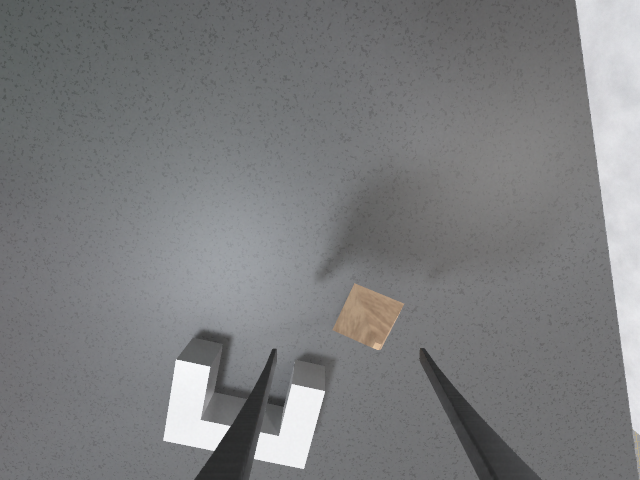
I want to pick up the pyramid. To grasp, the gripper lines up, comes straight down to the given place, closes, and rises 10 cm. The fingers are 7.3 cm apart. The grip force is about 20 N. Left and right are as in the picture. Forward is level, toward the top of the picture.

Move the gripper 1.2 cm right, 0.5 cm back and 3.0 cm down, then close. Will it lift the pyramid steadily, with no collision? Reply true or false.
false

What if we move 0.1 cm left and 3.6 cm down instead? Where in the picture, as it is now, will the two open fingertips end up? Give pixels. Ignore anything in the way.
(282, 322) and (400, 321)

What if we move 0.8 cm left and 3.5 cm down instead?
(271, 321) and (390, 321)
